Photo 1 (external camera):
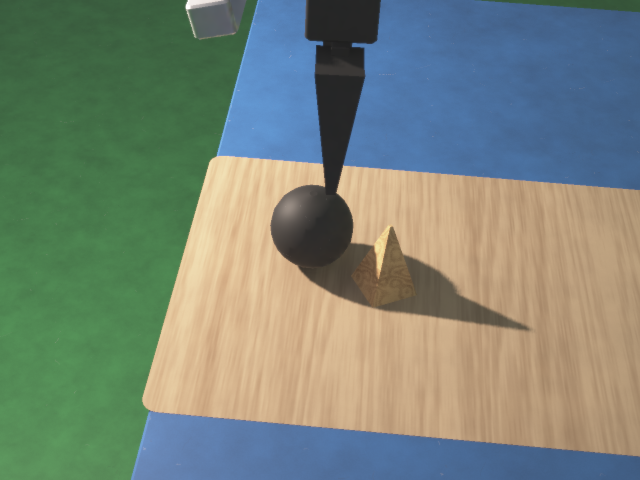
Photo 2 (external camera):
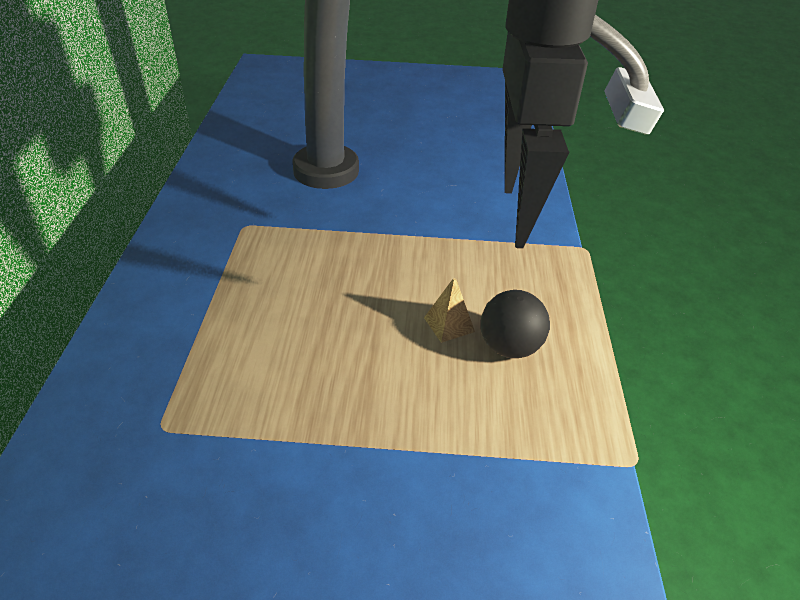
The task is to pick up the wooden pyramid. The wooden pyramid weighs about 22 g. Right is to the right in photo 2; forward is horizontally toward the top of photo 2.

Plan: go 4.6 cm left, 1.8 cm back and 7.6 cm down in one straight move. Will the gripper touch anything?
No.
